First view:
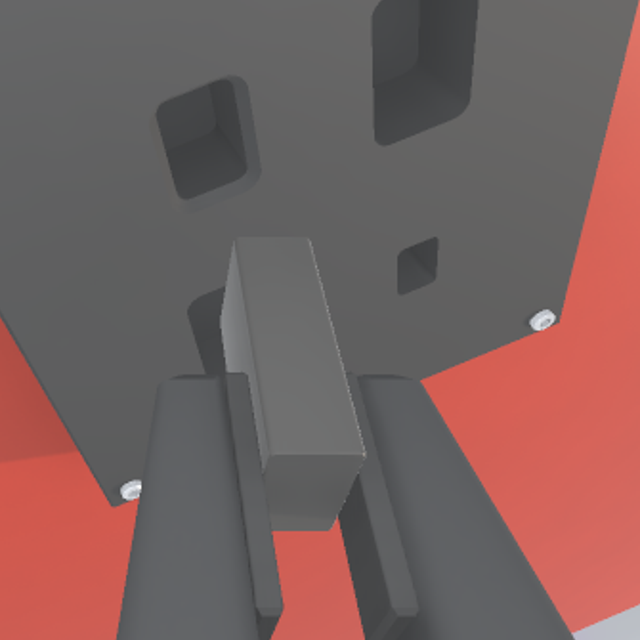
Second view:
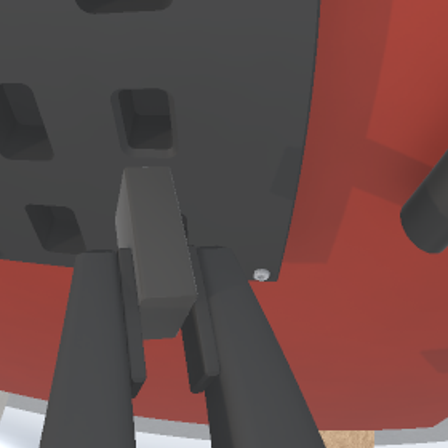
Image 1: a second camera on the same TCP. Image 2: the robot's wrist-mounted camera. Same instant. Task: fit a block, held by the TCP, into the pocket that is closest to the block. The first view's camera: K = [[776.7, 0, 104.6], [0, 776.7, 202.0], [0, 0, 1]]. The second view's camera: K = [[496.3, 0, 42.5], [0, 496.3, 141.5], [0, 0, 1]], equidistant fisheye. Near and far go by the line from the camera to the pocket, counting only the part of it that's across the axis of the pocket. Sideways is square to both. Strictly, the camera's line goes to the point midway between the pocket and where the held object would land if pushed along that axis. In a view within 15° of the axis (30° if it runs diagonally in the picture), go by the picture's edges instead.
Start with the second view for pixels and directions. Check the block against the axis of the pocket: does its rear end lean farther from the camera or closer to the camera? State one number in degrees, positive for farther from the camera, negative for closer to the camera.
-3.2
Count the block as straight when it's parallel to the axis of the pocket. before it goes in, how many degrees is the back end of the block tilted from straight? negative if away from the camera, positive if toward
+3.2°
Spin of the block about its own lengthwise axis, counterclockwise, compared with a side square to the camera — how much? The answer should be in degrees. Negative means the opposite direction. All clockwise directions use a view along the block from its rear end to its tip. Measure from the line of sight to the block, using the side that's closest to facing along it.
-14.6
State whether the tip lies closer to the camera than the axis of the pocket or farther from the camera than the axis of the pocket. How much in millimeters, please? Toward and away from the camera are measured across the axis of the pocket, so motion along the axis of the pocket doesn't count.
Closer, 3.2 mm
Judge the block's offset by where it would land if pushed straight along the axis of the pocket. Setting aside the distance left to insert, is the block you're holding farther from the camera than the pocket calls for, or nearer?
Nearer
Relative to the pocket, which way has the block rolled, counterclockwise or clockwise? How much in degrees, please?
Clockwise, 14.8°
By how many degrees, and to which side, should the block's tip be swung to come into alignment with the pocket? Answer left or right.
16.0 degrees, right
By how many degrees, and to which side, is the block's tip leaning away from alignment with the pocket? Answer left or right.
16.0 degrees, left
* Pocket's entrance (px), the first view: [207, 148]
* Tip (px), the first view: [262, 282]
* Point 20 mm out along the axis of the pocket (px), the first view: [275, 252]
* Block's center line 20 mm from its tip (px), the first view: [293, 446]
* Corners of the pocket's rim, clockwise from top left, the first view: [156, 112], [235, 80], [253, 181], [183, 209]
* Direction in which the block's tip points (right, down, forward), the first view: [0.00, -0.69, 0.72]
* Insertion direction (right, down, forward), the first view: [-0.28, -0.62, 0.73]
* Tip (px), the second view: [141, 194]
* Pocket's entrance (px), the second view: [145, 125]
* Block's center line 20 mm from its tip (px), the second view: [156, 292]
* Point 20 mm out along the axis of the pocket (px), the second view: [131, 198]
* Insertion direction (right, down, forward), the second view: [0.28, -0.71, 0.65]
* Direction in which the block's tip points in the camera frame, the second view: [0.00, -0.69, 0.72]
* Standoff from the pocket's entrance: 21.1 mm
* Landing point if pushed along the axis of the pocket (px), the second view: [155, 115]
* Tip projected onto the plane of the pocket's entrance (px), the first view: [194, 170]
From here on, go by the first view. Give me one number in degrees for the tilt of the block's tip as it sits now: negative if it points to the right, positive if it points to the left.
-15.6°
